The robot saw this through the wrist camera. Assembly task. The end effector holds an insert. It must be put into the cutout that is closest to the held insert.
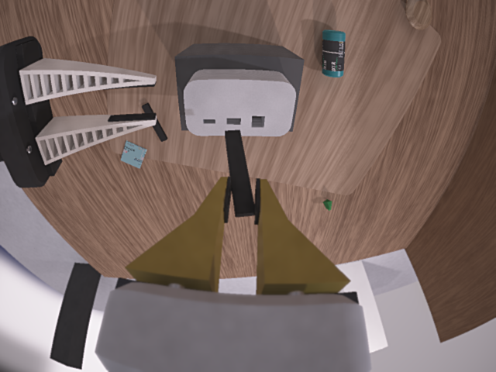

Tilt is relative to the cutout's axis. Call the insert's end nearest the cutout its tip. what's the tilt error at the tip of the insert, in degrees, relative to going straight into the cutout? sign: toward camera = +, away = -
+13°
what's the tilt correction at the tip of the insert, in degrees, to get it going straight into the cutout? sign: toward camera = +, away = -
-13°
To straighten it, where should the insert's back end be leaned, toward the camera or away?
It should be leaned toward the camera.
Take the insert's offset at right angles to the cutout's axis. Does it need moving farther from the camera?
Yes.
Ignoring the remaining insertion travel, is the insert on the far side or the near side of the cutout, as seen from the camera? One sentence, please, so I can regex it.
It is on the near side.
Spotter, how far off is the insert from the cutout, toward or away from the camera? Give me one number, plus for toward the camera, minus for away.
+2.3 mm
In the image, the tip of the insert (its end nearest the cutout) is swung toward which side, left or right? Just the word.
left
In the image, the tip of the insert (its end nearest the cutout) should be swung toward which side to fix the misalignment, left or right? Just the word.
right
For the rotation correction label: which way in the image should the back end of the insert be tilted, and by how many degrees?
Left, 6°
